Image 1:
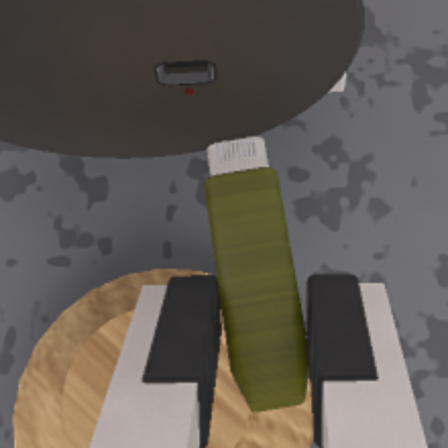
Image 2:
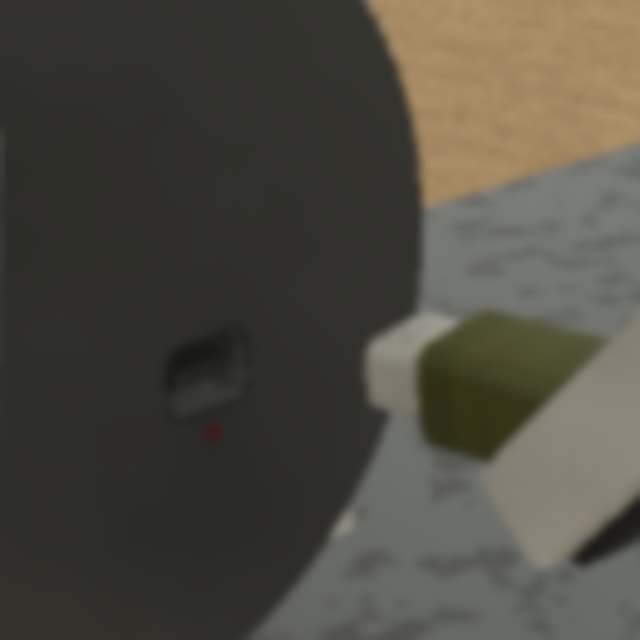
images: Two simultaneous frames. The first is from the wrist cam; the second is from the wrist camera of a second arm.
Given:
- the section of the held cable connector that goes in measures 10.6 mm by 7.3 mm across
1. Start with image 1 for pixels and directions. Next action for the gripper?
Swing the held cable connector's tail end 5 deg left, pivoting on its tip. Turn it 3 deg clockwise, as seen from its tail end. Shift the held cable connector 8.9 mm left and 4.4 mm farther from the camera. Then push it straight in.
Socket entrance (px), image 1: [185, 73]
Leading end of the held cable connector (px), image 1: [236, 148]
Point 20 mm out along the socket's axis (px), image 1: [189, 163]
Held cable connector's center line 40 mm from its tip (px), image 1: [269, 356]
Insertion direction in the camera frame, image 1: [-0.08, -0.91, 0.41]
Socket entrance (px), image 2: [208, 374]
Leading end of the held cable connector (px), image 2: [399, 358]
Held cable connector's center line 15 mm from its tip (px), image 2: [520, 393]
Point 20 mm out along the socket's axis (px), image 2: [340, 424]
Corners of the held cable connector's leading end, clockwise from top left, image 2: [363, 344], [429, 307], [433, 372], [368, 411]
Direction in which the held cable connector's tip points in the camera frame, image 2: [-0.74, -0.15, 0.66]
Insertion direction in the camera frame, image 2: [-0.67, -0.17, 0.72]
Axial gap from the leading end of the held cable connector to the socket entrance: 19.4 mm
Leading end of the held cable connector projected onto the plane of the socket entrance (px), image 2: [269, 314]
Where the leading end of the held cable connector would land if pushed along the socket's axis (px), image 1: [230, 59]
